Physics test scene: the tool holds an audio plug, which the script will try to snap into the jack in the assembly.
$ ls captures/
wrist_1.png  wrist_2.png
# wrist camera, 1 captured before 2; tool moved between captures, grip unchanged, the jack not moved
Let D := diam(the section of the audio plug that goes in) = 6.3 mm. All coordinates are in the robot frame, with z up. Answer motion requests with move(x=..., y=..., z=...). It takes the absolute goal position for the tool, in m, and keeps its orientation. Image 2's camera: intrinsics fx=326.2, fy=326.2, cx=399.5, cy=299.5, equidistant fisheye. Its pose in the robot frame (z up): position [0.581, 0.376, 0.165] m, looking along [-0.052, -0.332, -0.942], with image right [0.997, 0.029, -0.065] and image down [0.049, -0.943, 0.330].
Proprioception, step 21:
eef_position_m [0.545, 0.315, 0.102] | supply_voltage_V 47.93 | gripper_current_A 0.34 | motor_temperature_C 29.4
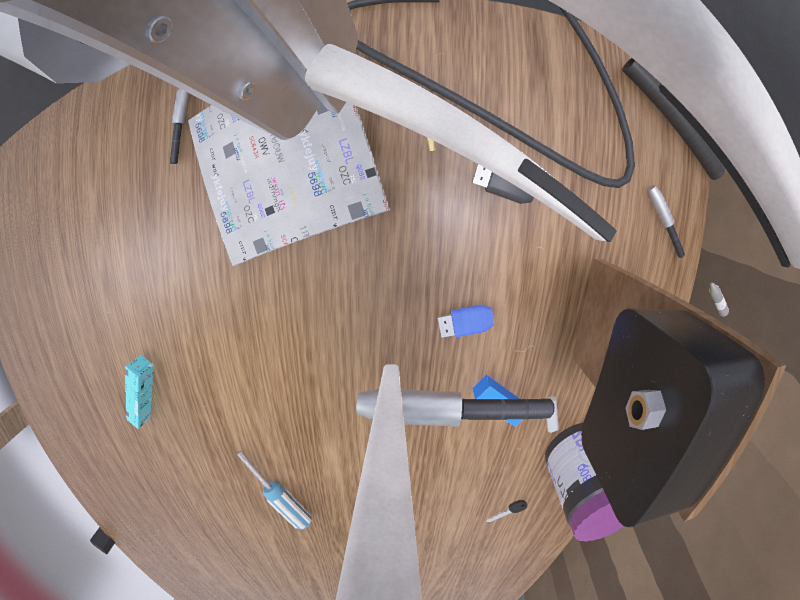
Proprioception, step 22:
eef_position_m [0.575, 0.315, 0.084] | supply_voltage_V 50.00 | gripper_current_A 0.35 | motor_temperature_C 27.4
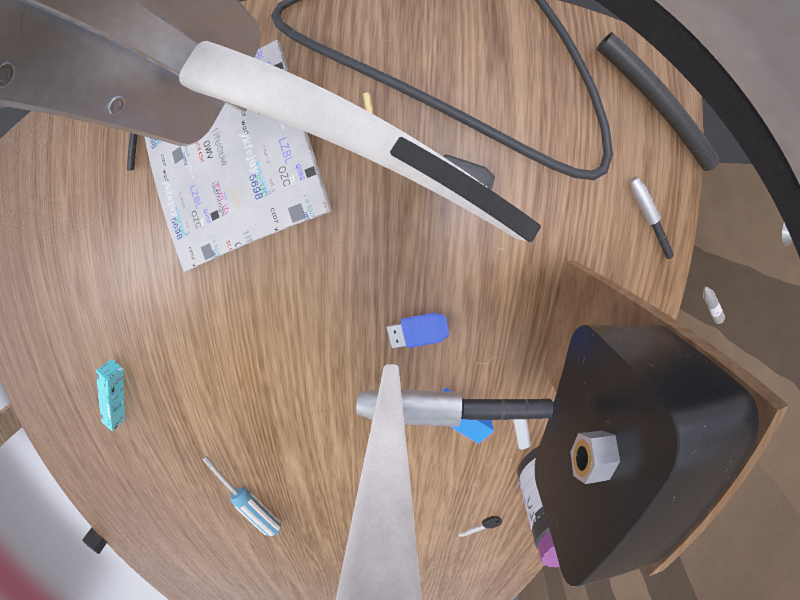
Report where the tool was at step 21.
[0.545, 0.315, 0.102]
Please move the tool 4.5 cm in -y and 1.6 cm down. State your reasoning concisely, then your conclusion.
Now at [0.575, 0.315, 0.084]
Move by [0.000, -0.045, -0.016]
x: 0.575 + 0.000 = 0.575
y: 0.315 - 0.045 = 0.270
z: 0.084 - 0.016 = 0.068
So: move(x=0.575, y=0.270, z=0.068)
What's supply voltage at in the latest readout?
50.00 V
